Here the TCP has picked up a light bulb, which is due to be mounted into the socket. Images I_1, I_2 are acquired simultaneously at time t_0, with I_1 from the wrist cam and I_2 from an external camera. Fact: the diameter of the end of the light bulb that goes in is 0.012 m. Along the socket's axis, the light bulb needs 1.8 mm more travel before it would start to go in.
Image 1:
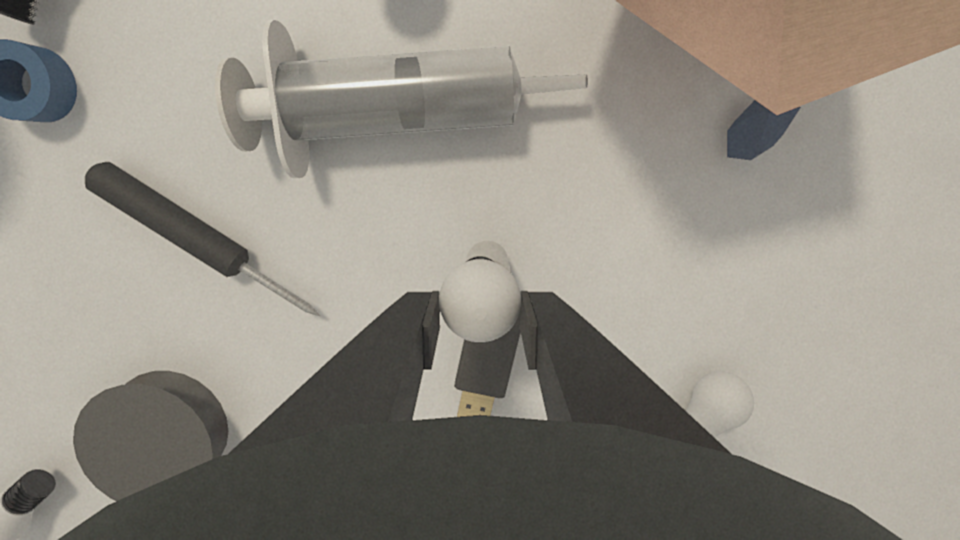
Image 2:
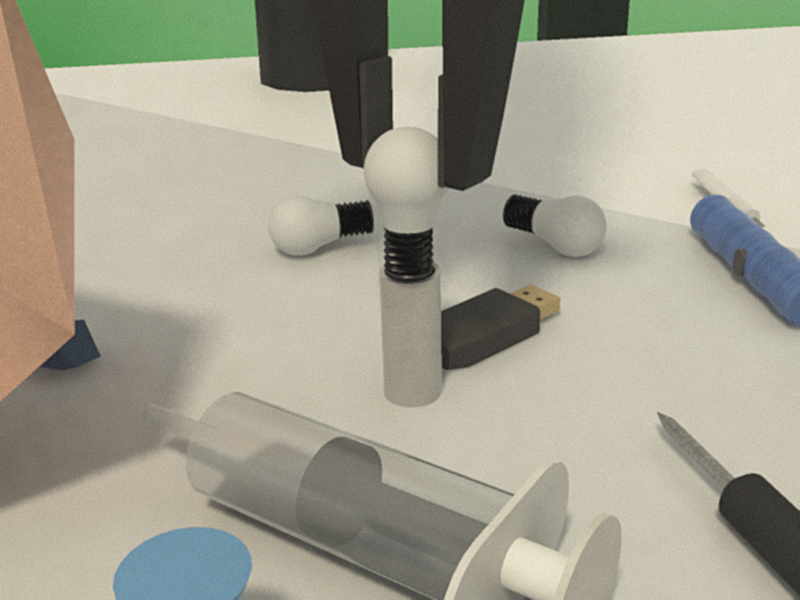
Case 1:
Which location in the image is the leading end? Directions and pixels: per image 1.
[480, 275]
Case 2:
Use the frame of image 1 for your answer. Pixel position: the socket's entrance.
[487, 284]
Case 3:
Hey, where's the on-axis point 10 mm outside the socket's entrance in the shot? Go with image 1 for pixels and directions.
[487, 293]
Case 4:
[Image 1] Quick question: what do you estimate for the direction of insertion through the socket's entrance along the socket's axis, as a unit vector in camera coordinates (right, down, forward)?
[0.01, -0.21, 0.98]
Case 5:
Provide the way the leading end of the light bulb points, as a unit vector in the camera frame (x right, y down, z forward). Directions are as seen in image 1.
[0.00, -0.24, 0.97]
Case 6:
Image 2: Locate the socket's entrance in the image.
[409, 270]
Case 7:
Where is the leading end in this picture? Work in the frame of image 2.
[408, 270]
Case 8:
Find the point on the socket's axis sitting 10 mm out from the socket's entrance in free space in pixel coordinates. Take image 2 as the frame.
[408, 232]
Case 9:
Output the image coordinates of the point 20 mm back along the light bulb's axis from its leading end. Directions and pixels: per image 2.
[408, 191]
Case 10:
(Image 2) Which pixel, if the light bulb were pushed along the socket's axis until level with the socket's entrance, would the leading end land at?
[408, 277]
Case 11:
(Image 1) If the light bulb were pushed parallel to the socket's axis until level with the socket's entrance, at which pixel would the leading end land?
[480, 273]
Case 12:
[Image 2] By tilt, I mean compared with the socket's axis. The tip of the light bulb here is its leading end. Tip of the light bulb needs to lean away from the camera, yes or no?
Yes
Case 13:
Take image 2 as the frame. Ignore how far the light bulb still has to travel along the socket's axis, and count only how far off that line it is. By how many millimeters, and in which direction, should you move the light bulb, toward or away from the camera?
4.0 mm away from the camera
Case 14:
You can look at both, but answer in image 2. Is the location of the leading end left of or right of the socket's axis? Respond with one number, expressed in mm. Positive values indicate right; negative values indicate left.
-0.2
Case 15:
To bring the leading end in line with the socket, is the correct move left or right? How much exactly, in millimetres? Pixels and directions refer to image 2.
0.2 mm right
